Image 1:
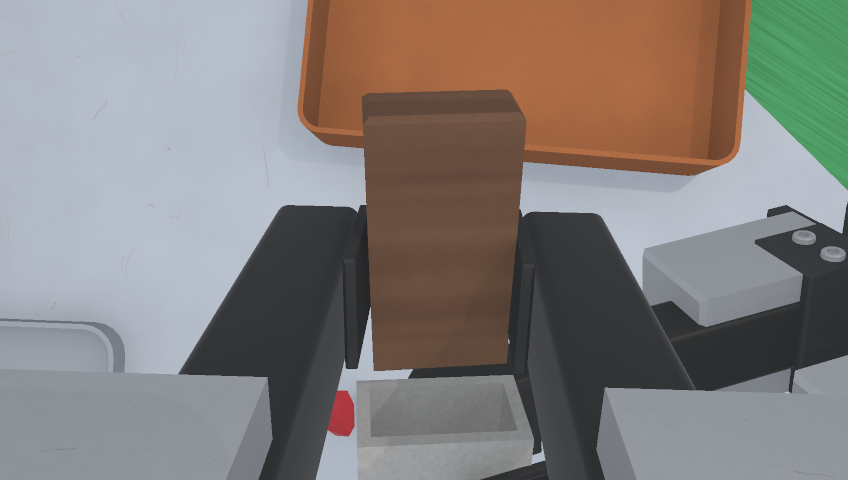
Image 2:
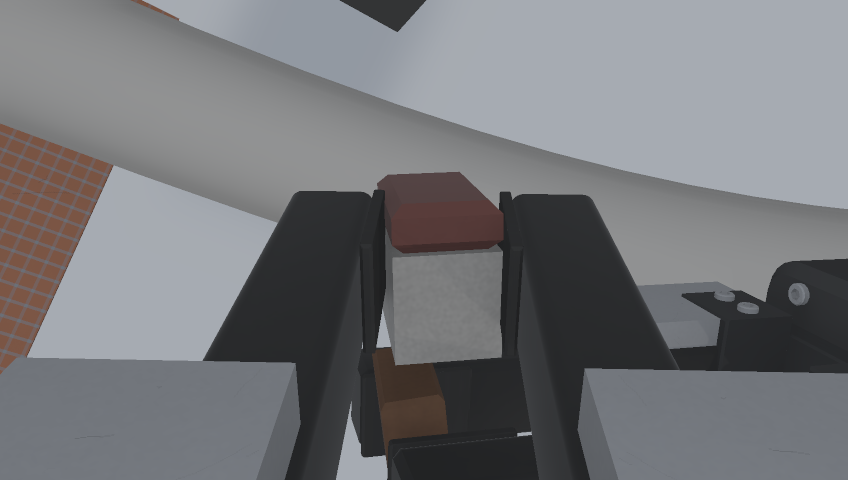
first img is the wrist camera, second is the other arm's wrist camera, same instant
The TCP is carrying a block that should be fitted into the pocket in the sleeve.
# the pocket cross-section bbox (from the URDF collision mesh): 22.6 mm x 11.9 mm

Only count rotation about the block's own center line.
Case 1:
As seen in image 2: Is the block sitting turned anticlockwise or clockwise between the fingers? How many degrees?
Clockwise, 7°
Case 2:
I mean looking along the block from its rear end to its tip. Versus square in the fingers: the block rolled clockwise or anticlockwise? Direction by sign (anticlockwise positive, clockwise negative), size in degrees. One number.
7
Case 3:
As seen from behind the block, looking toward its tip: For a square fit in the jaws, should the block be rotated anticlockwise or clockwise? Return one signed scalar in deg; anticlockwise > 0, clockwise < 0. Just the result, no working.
-7
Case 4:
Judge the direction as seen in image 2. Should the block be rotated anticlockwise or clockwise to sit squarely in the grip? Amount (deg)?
Anticlockwise, 7°
